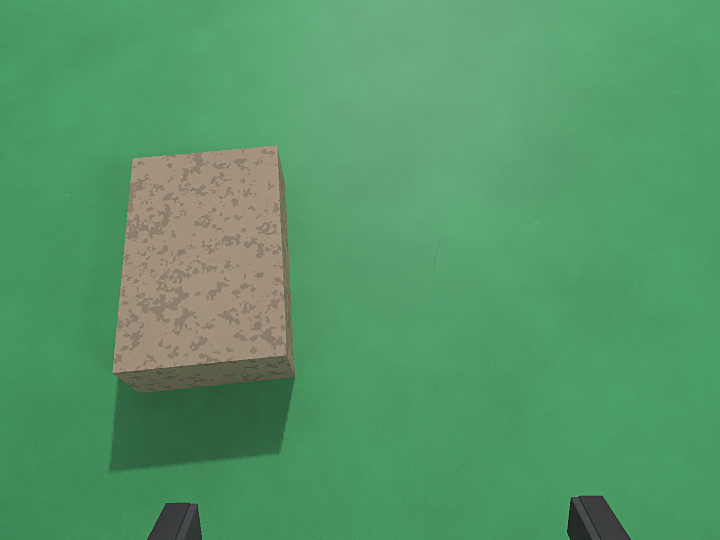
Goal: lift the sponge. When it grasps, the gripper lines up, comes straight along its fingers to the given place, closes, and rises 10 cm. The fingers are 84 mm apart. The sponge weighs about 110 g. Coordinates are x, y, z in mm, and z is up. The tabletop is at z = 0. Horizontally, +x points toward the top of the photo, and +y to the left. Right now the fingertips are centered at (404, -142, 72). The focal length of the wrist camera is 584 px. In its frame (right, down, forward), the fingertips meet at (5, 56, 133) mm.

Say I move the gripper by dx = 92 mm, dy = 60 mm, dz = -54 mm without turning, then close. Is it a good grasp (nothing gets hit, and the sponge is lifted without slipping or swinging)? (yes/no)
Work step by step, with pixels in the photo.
Open fingertips: (110, 271) and (329, 267)
Their height above the table: 18 mm
Way in: clear.
The fingers overlap it by 16 mm from their tips.
Width at the pads: 60 mm
Once gripped, the pads press on it about 5° from head-on.
Weight: about 110 g
Center of mass: (211, 263)
The pads can hold that.
Answer: yes
